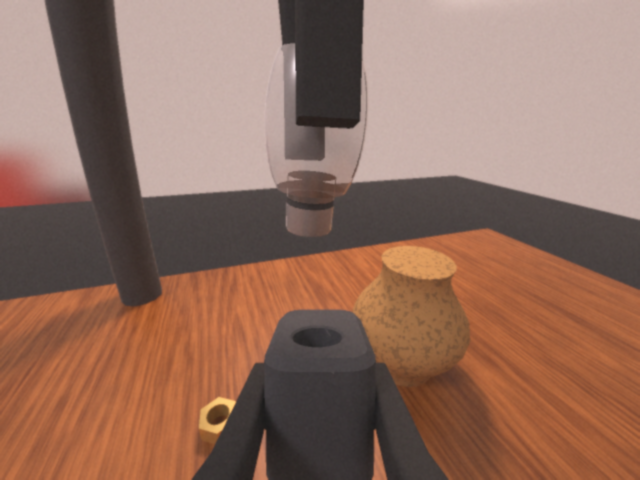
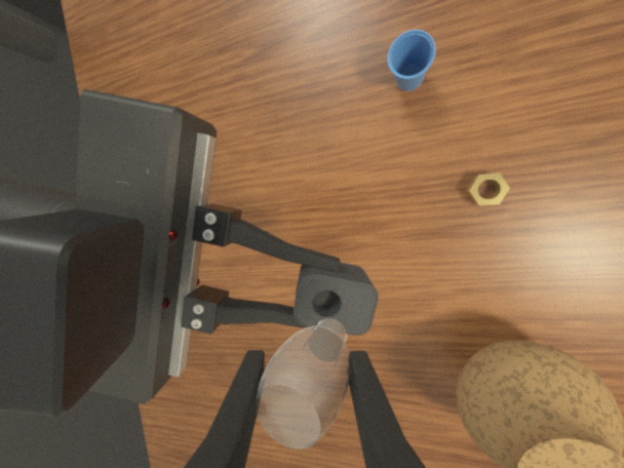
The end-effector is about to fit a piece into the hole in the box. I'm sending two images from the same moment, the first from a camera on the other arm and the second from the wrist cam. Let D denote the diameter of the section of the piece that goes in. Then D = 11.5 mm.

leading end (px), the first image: [308, 228]
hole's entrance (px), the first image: [317, 335]
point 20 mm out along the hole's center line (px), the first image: [317, 260]
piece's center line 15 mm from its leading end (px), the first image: [312, 168]
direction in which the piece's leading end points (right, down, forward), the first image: [-0.08, 0.91, 0.41]
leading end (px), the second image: [331, 332]
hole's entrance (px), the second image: [326, 304]
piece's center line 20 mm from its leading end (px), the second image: [312, 368]
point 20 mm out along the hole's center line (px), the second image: [330, 326]
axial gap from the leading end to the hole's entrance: 28.2 mm
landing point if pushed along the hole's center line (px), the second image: [326, 299]
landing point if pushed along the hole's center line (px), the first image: [308, 336]

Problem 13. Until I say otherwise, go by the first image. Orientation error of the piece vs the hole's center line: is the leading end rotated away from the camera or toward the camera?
away

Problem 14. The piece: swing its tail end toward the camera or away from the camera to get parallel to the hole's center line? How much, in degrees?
20 degrees away

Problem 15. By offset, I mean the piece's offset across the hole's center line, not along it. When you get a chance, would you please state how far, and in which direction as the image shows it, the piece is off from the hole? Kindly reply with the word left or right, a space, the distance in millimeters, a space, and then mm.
left 2.3 mm

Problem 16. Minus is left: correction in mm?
2.3 mm

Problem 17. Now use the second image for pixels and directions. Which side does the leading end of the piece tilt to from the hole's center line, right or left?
right

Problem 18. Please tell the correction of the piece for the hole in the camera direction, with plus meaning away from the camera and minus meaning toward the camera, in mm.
+2.3 mm

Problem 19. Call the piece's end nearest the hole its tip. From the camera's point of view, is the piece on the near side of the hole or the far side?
The near side.
